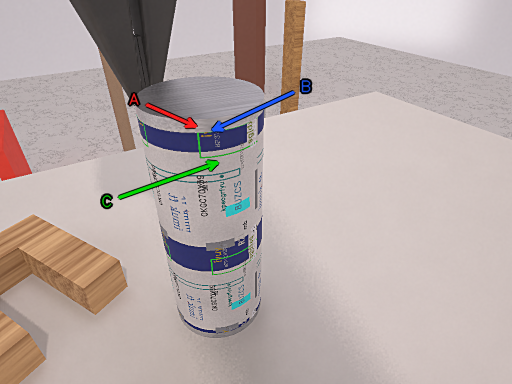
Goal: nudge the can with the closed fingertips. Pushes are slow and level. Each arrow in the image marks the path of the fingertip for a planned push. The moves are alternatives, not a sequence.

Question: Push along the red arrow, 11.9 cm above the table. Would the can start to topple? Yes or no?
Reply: Yes

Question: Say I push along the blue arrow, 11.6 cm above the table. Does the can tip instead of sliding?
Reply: Yes
